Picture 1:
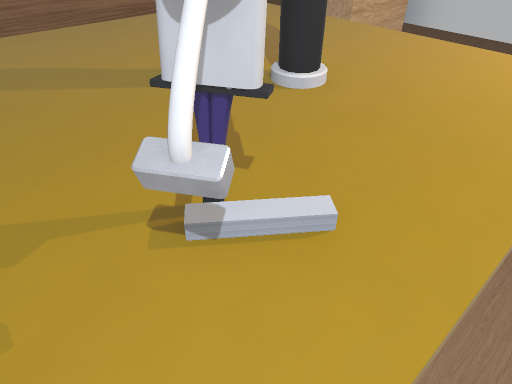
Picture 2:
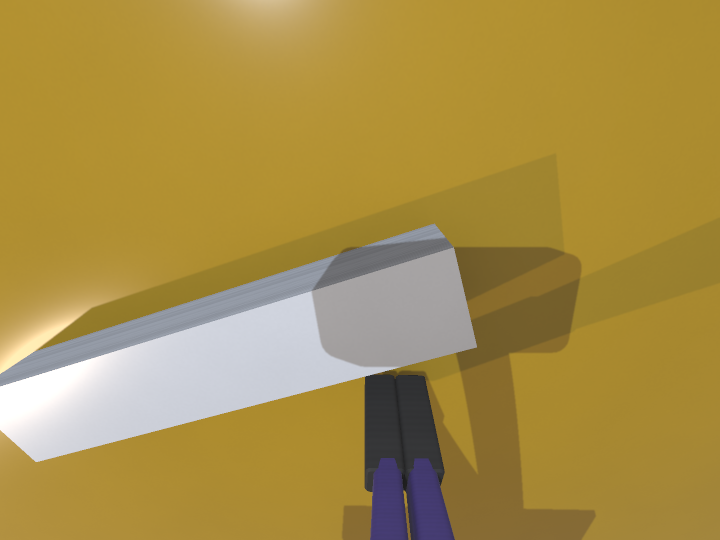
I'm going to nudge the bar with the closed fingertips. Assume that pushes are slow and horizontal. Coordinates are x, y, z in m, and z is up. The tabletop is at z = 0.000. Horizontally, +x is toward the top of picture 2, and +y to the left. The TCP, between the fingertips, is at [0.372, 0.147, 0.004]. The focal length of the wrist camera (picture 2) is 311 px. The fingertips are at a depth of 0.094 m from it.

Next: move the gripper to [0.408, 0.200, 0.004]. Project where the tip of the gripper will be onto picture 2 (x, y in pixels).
[193, 276]

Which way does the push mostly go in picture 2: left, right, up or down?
left

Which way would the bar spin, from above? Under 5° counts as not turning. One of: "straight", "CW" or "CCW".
CCW

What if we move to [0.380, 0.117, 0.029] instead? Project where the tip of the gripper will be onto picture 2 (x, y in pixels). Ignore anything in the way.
[544, 442]

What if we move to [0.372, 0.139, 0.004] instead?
[420, 385]

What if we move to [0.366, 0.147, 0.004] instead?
[393, 399]
